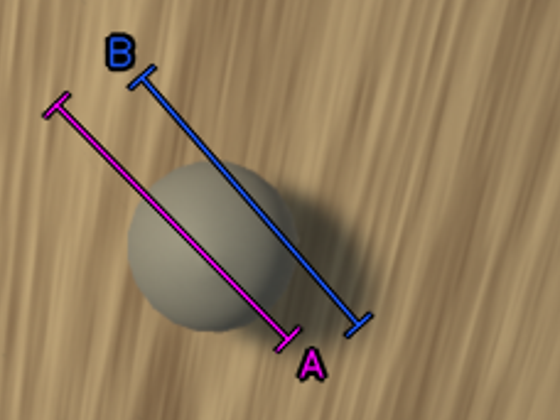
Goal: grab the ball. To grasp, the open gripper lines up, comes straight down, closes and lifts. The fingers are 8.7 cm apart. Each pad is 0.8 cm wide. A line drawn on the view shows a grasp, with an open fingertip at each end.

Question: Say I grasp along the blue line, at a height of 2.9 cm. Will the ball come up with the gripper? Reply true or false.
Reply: false
